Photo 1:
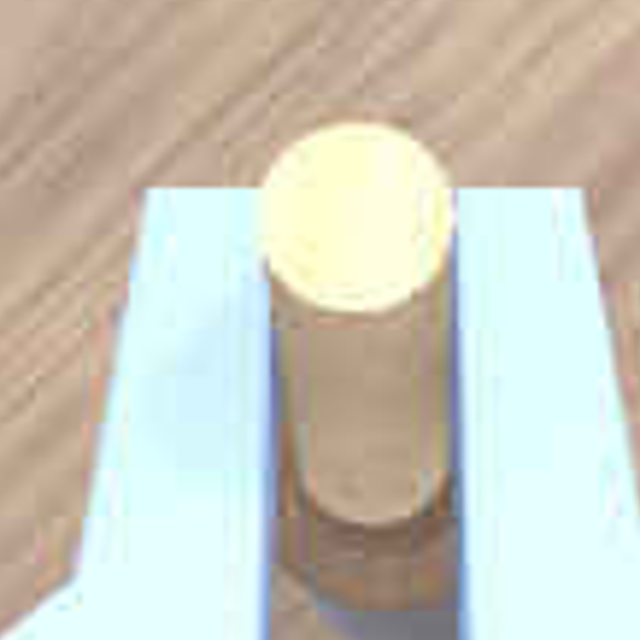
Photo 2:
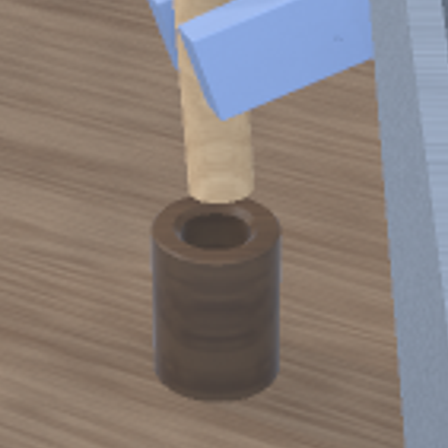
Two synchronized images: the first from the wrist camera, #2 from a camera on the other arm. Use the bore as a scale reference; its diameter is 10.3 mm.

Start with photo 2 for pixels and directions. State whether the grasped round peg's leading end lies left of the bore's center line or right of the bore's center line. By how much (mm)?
Right, 0.9 mm

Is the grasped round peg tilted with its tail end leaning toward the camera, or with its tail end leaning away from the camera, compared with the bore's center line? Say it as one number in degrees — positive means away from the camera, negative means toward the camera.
5

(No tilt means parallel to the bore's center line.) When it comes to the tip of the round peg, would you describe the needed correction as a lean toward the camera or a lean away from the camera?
Away

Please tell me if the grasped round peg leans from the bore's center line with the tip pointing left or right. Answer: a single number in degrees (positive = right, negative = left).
4

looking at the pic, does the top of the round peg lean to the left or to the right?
left

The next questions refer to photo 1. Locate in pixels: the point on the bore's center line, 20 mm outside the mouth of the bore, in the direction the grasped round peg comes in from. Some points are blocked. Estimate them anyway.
(341, 372)

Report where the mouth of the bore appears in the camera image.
(385, 454)

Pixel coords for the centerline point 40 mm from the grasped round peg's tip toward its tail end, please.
(355, 217)

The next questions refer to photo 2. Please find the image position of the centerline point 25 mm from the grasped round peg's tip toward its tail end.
(209, 27)

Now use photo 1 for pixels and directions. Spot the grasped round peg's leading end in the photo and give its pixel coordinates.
(372, 446)

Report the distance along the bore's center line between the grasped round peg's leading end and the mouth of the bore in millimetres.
6.2 mm

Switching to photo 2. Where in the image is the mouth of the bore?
(215, 226)

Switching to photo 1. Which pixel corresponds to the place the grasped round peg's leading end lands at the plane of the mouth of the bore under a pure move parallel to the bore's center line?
(385, 469)

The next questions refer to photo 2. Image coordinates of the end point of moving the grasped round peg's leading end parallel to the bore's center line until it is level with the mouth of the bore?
(221, 225)

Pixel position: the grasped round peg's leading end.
(221, 188)

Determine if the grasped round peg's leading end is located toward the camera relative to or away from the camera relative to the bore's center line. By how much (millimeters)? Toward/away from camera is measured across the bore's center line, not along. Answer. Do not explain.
Away, 0.3 mm

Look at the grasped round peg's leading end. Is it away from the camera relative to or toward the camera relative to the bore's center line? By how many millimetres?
Away, 0.3 mm

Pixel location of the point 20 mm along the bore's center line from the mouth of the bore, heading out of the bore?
(215, 105)
